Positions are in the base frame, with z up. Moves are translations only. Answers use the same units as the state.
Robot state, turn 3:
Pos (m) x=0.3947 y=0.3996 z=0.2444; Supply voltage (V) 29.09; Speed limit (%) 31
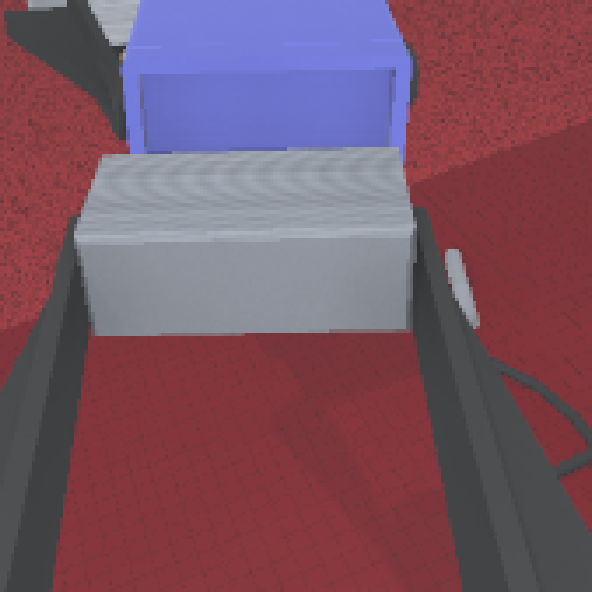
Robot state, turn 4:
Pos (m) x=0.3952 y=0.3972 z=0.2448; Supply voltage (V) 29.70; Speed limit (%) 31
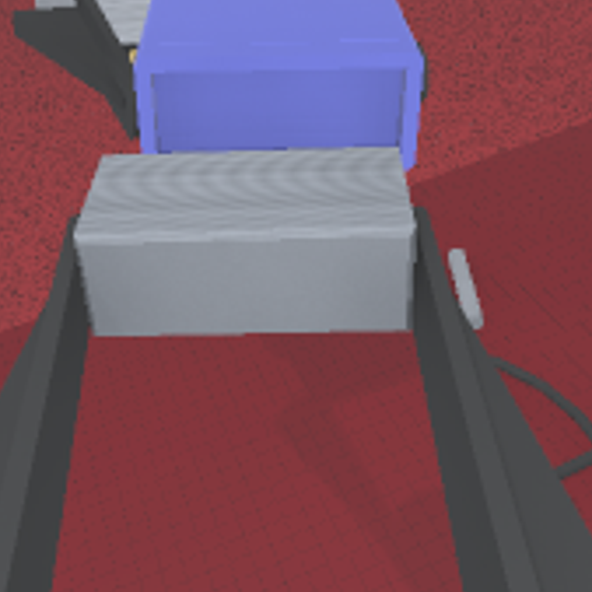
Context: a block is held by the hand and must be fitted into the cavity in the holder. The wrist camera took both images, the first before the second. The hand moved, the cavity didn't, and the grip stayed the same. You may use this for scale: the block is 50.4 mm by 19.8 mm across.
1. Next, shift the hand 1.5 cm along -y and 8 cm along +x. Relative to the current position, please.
x=0.0800 y=-0.0150 z=0.0000
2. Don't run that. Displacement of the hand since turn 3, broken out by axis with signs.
x=0.0005 y=-0.0024 z=0.0004
